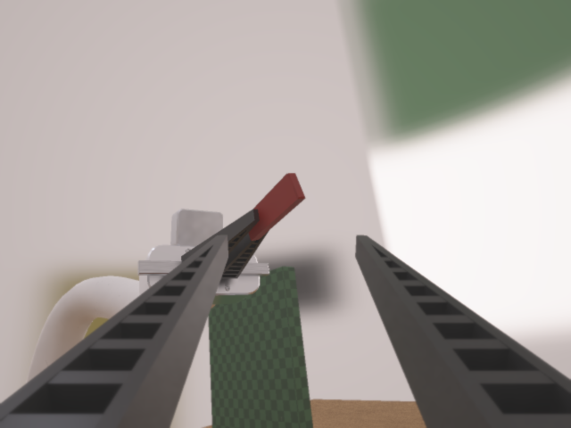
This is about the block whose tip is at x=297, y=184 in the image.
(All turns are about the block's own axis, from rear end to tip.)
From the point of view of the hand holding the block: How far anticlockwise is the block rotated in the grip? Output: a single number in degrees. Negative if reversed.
-12.9

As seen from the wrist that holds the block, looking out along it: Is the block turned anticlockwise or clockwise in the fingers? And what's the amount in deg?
12.9° clockwise
